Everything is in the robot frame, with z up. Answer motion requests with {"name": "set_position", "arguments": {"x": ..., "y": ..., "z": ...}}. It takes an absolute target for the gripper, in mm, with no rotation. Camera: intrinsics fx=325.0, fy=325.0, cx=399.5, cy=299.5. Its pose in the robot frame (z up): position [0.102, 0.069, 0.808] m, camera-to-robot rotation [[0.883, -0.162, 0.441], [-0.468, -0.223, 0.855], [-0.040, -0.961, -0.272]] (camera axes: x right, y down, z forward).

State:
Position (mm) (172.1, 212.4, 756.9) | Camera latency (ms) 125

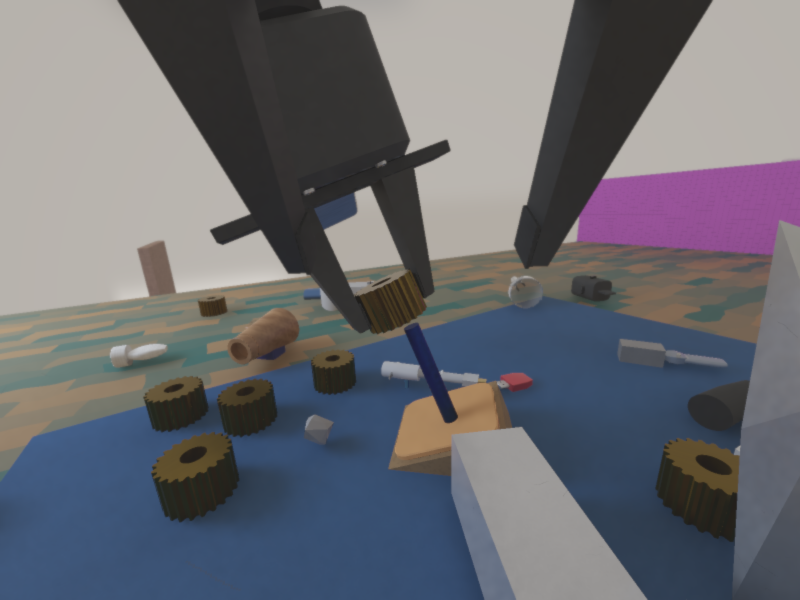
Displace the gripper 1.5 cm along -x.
{"name": "set_position", "arguments": {"x": 157.1, "y": 212.4, "z": 756.9}}
